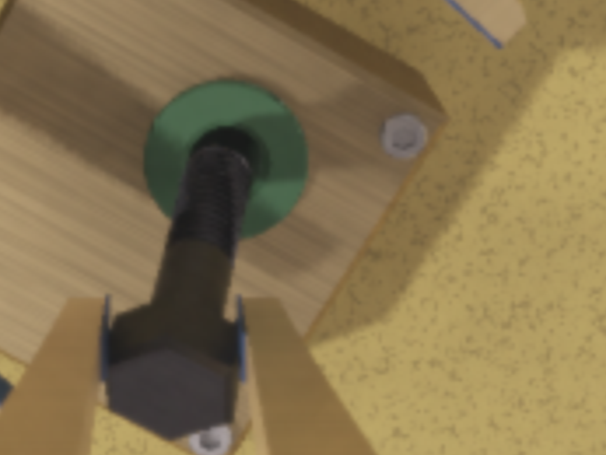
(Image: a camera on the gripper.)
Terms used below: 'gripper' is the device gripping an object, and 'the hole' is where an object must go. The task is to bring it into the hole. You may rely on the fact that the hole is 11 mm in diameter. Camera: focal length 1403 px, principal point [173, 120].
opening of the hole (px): [225, 163]
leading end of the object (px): [218, 171]
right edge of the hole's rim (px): [263, 163]
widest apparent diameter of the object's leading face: 66 px
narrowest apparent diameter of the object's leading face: 52 px
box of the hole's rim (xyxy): [189, 128, 262, 199]
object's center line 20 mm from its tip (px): [198, 260]
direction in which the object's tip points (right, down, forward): [0.16, -0.56, 0.81]
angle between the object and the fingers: 27°
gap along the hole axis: 4.7 mm
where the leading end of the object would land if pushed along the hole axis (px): [218, 162]
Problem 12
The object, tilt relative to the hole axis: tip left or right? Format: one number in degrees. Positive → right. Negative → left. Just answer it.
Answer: 8
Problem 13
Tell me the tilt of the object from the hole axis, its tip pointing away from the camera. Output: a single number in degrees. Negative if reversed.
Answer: -20
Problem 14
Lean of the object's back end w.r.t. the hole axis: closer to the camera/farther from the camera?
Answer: farther
